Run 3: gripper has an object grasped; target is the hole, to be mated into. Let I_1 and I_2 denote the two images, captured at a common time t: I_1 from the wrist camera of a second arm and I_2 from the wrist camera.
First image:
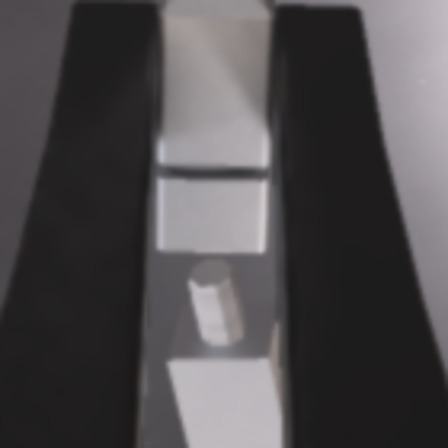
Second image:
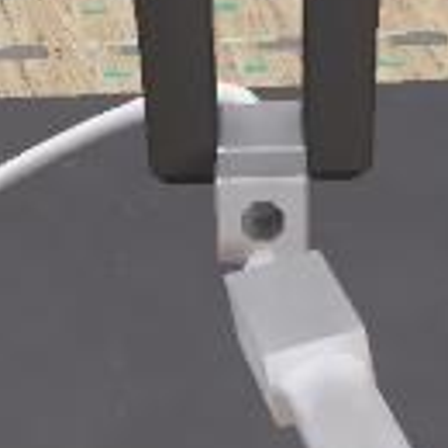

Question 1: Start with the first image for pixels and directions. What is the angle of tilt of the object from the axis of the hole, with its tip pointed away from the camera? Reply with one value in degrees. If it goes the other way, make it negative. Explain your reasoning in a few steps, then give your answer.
Tip at [210, 273]
10 mm back along its center line: [231, 362]
If it were straight, that would be at [208, 365]
The difference has a component of 0.9 px farther from the camera
At about 7.96 px/mm, that's 0.9 / 7.96 = 0.1 mm
Its back end leans asin(0.1 / 10) = 1° that way, so its tip points closer to the camera
Answer: -1
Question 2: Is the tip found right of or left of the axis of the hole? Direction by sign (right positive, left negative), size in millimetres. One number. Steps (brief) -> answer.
Tip at [210, 273], hole at [211, 220]
Gap along the axis ≈ 6.9 mm
Pushed straight in, it lands at [212, 207]
Its miss has a component of 0.3 px right
Scale that way ≈ 11.84 px/mm
Offset = 0.3 / 11.84 = 0.0 mm
Answer: 0.0
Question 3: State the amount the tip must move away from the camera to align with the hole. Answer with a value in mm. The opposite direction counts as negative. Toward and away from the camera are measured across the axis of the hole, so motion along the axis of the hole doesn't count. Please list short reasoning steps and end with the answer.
The first image: tip at [210, 273], hole at [211, 220]
The second image: tip at [264, 267], hole at [262, 221]
Let g be the gap along the axis, d the offset away from the first image's camera, and s the offset to the right in the first image
s ≈ 0.0 mm
In the first image it looks 4.4 mm out along the axis: 0.79 g - 0.61 d = 4.4
In the second image it looks 4.3 mm out along the axis: 0.39 g + 0.92 d - 0.02 s = 4.3
Solving: g = 6.9 mm, d = 1.7 mm
Answer: -1.7
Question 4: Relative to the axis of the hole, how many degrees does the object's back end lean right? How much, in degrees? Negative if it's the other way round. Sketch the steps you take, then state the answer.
Tip at [210, 273]
10 mm back along its center line: [231, 362]
If it were straight, that would be at [208, 365]
The difference has a component of 23.1 px right
At about 11.34 px/mm, that's 23.1 / 11.34 = 2.0 mm
Its back end leans asin(2.0 / 10) = 12° that way, so its tip points left
Answer: 12
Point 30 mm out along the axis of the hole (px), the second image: [265, 359]
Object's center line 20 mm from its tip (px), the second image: [312, 360]
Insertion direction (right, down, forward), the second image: [-0.08, -0.33, 0.94]
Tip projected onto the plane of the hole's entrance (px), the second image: [263, 238]
